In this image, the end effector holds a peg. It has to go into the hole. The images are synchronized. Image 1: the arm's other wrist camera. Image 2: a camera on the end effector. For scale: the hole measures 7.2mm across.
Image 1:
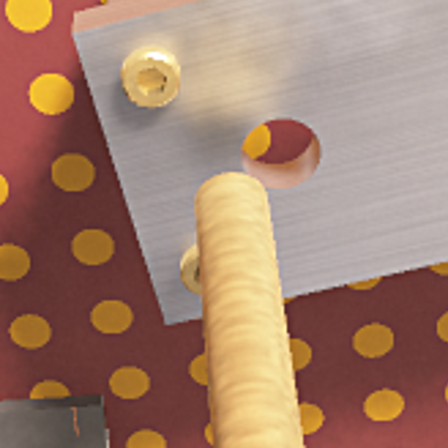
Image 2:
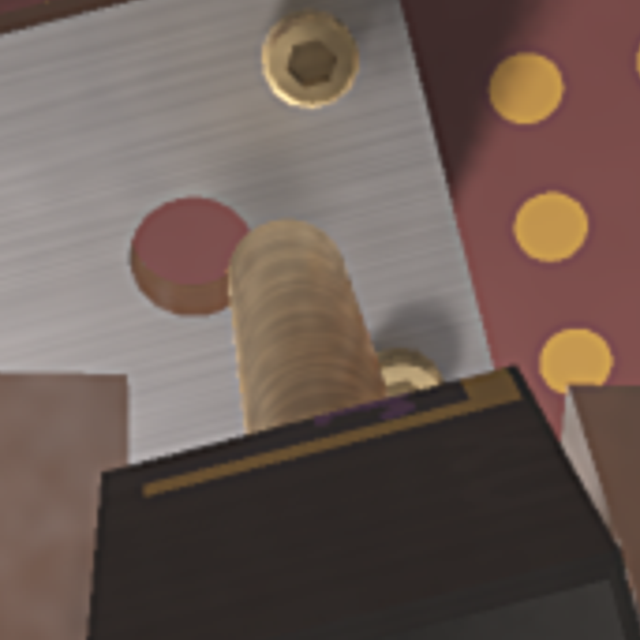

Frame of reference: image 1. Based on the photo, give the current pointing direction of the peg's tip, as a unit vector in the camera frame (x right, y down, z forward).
[-0.01, -0.60, 0.80]

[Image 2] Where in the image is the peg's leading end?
(287, 278)

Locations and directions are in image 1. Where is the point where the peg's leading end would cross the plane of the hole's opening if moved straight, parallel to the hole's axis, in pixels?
(226, 167)

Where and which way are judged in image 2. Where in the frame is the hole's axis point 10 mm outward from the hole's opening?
(197, 328)

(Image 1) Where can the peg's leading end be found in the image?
(230, 201)

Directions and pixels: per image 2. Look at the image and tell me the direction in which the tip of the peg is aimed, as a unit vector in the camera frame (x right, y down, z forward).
[0.04, -0.06, 1.00]

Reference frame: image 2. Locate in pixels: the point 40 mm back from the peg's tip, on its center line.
(345, 537)

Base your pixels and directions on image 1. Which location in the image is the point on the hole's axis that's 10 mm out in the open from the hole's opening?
(292, 210)

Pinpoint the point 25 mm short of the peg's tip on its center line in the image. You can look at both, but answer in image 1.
(255, 419)

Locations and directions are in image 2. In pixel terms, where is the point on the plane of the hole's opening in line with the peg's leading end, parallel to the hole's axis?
(280, 235)

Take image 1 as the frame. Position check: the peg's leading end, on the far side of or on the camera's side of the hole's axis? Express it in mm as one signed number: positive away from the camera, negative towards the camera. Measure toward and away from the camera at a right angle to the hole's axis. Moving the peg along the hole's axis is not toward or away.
0

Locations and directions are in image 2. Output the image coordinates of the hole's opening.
(193, 257)

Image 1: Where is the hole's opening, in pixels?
(281, 154)

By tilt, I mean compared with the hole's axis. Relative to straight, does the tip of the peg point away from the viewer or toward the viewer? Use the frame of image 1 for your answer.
toward
